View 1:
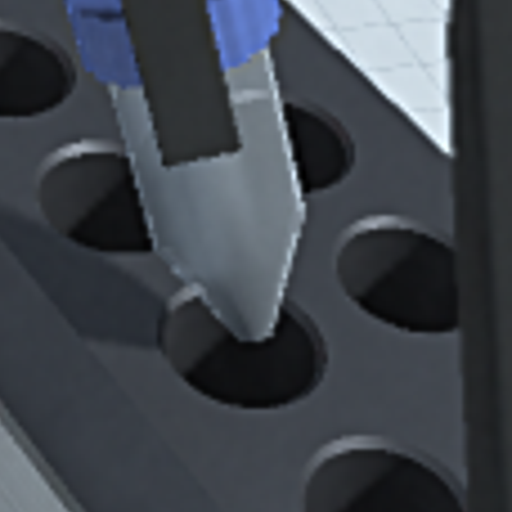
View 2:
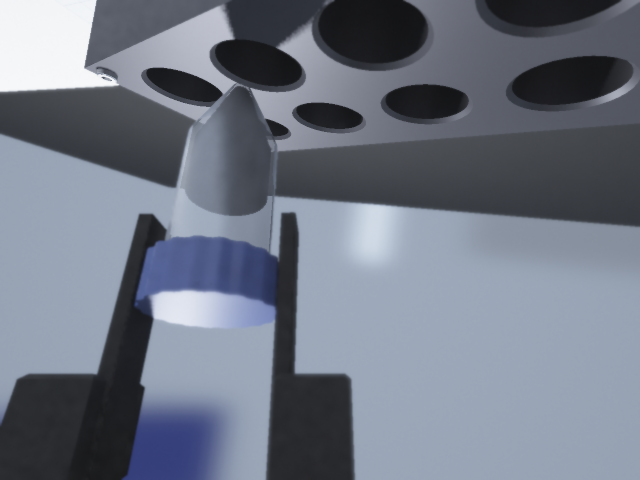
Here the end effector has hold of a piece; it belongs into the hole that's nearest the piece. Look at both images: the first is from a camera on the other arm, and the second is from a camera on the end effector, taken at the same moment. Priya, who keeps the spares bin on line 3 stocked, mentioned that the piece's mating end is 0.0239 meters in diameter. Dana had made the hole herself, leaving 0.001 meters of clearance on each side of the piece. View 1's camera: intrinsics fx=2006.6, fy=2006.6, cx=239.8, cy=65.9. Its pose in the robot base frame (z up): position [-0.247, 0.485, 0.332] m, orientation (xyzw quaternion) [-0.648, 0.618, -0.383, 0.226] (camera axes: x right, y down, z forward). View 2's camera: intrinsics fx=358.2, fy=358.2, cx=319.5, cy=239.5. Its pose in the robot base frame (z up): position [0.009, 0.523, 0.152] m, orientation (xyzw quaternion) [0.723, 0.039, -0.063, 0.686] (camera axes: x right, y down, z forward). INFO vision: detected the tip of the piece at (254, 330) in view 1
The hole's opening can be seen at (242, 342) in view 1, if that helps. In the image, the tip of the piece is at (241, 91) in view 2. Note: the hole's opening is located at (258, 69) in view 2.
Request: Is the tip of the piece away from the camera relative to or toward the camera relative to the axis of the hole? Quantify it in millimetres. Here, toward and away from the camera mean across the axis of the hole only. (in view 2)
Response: 1.3 mm away

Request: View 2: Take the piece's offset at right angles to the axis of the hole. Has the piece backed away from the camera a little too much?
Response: Yes
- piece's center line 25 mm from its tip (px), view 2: (232, 157)

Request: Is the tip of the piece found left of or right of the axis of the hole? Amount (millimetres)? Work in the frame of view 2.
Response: 3.9 mm left
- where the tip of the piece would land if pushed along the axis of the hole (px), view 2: (245, 67)
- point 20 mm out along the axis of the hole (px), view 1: (269, 255)
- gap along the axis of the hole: 7.3 mm

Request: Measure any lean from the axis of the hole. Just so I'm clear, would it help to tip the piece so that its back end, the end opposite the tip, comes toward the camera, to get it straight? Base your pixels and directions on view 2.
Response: No
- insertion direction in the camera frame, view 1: [-0.22, 0.77, 0.60]
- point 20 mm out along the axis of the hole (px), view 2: (248, 134)
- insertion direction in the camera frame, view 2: [0.14, -0.99, 0.05]
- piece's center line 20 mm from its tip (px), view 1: (229, 230)

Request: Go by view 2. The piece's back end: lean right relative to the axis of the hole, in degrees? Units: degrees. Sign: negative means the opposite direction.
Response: 1
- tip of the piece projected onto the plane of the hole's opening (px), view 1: (244, 361)

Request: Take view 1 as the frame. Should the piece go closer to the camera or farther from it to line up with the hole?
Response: Farther

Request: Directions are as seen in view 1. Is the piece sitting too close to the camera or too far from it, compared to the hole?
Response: Too close
